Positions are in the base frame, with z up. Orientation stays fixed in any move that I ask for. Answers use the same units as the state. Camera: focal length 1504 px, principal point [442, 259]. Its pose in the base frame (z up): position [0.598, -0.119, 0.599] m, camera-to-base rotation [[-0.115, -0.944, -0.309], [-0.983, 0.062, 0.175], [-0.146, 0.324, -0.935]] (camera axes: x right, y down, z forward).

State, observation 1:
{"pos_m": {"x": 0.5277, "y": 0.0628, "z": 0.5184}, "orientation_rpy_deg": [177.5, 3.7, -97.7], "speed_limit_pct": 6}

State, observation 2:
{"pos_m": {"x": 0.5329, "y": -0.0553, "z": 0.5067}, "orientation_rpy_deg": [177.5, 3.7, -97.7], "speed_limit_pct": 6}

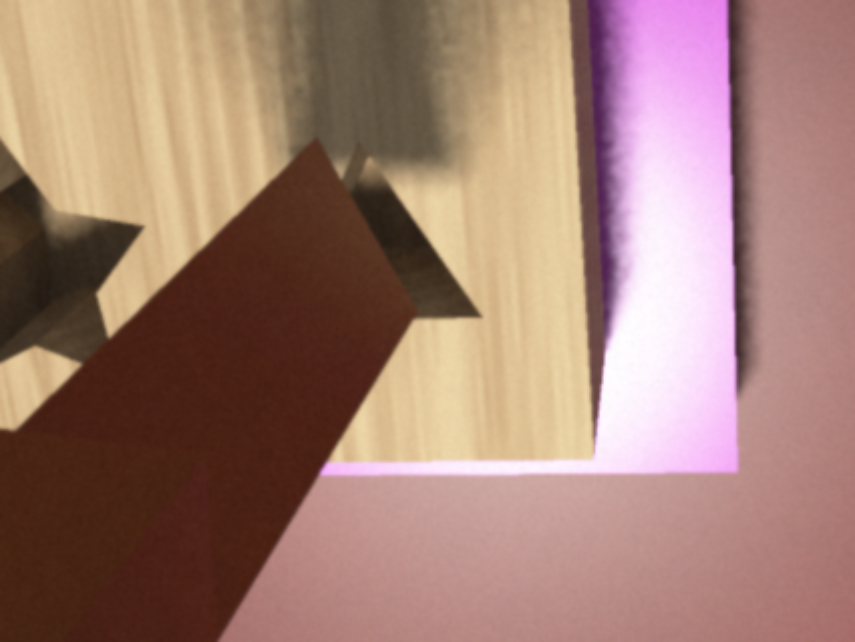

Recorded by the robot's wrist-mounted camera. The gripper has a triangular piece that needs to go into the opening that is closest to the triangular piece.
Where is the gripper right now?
{"x": 0.5329, "y": -0.0553, "z": 0.5067}
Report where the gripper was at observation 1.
{"x": 0.5277, "y": 0.0628, "z": 0.5184}
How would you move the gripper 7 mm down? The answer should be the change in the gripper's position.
{"x": 0.0000, "y": 0.0000, "z": -0.0070}
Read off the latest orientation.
[177.5, 3.7, -97.7]
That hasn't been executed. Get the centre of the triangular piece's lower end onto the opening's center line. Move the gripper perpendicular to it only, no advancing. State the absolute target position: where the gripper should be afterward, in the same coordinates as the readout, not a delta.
{"x": 0.5214, "y": -0.0557, "z": 0.5067}
